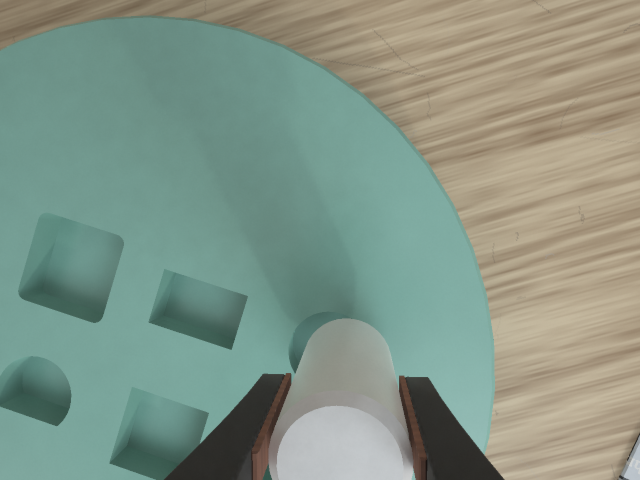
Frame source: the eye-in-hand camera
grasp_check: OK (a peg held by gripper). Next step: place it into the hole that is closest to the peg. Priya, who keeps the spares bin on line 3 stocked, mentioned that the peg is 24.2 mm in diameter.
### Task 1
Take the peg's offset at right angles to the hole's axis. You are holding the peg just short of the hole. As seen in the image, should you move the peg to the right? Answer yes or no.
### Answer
No
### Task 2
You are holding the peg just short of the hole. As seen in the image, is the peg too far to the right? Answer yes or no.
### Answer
Yes
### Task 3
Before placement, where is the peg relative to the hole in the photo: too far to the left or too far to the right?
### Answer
It's too far to the right.
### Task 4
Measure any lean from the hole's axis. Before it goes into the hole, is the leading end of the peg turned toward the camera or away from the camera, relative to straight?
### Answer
toward
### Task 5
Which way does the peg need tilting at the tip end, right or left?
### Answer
Left
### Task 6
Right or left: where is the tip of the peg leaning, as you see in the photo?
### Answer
right
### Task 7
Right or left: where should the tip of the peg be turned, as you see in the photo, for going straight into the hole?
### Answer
left
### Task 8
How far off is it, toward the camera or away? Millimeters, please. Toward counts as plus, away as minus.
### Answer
+1 mm
